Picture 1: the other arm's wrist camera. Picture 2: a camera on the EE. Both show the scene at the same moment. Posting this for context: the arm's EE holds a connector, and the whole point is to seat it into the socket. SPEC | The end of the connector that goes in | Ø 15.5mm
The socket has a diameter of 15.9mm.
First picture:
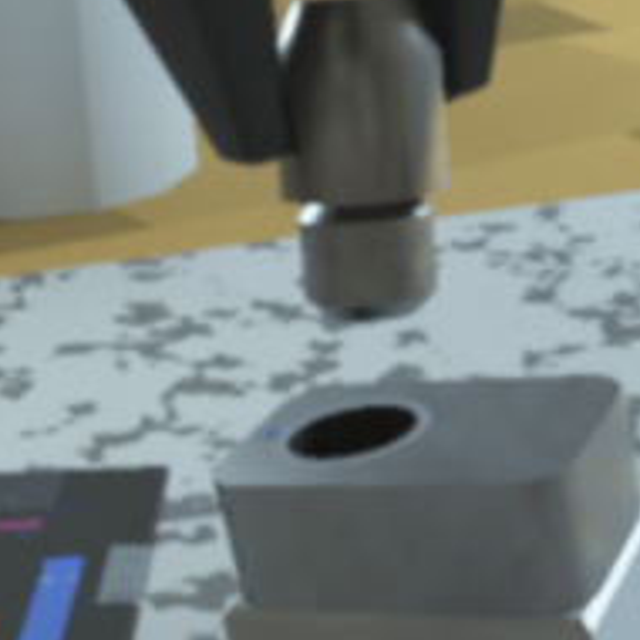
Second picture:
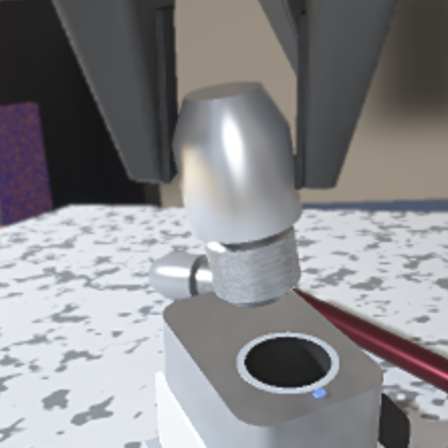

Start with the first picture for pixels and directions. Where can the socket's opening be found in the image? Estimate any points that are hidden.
[352, 431]

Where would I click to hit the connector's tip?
[372, 311]

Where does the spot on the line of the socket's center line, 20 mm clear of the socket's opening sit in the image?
[316, 271]

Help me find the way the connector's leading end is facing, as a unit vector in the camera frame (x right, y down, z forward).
[0.07, 0.98, 0.20]

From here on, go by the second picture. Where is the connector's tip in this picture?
[259, 291]

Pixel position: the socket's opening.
[288, 360]

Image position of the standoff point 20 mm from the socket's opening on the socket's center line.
[290, 262]

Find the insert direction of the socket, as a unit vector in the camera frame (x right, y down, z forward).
[-0.03, 0.93, 0.36]

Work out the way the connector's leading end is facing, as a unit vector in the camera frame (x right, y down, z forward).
[0.13, 0.93, 0.35]

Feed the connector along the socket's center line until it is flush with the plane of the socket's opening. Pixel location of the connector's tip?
[259, 355]

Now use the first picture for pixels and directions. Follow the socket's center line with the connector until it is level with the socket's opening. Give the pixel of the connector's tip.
[395, 417]

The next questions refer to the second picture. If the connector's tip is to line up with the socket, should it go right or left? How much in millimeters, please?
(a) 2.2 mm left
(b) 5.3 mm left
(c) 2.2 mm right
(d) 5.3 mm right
d

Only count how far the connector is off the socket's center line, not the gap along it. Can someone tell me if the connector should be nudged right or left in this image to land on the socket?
It should be nudged right.

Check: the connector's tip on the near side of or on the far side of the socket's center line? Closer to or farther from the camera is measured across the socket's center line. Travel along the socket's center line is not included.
far side
